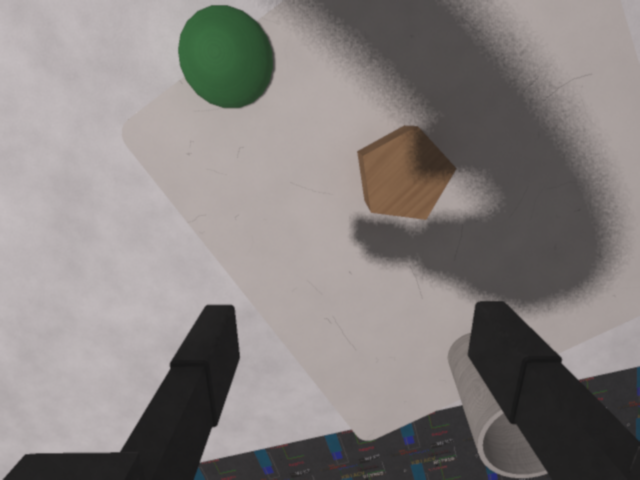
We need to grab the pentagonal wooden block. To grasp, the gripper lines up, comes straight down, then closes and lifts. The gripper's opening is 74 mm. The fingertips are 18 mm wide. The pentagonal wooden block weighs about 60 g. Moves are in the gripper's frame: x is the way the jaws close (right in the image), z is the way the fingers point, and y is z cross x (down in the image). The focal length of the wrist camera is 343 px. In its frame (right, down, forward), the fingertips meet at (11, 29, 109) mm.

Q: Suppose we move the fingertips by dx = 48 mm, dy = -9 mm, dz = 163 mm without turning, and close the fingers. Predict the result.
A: It's held firmly, and lifts cleanly.
